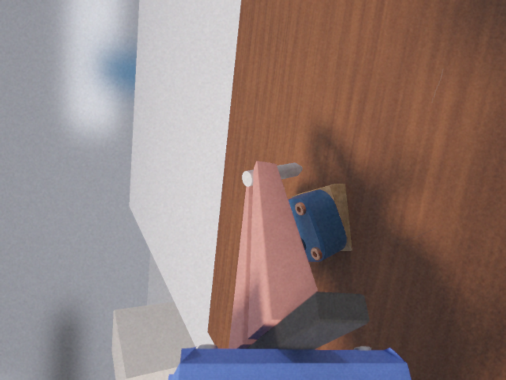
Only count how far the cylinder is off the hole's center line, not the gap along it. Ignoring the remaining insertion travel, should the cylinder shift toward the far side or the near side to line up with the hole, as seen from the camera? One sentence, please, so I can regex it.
It should shift toward the far side.
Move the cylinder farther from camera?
Yes
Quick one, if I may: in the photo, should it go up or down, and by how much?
Down, 34.6 mm
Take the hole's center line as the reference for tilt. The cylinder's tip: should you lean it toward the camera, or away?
toward
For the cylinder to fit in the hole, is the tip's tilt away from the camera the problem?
Yes
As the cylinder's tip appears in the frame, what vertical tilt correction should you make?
Tip tilted up
